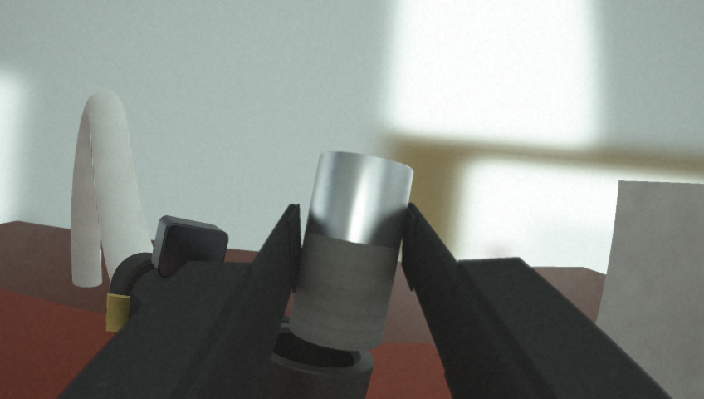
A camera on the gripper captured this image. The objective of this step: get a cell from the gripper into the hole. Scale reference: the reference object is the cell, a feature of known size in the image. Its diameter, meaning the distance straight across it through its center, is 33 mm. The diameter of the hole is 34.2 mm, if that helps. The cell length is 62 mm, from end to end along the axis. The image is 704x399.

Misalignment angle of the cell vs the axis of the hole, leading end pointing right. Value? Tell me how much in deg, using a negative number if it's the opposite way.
2.4
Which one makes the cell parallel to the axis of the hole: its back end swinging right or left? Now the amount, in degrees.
Right, 2.4°
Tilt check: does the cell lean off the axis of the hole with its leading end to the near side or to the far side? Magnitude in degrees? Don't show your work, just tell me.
Far side, 0.6°
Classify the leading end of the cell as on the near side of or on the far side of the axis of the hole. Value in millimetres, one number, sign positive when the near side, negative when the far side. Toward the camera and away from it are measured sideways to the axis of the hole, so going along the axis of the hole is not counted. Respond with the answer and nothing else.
3
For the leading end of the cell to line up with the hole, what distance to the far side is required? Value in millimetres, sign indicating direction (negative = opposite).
3
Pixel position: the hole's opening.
(309,345)
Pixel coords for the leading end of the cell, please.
(334,334)
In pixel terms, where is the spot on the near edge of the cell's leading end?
(333,349)
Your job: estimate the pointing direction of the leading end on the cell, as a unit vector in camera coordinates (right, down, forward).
[-0.18, 0.98, -0.05]
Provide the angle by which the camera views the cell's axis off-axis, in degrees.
72.7°
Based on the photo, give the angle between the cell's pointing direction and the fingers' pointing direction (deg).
105.7°
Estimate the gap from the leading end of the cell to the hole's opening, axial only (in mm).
7 mm
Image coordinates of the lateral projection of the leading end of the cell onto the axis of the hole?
(313,327)
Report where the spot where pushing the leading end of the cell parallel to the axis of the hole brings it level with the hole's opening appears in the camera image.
(330,352)
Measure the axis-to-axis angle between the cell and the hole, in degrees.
2.5°
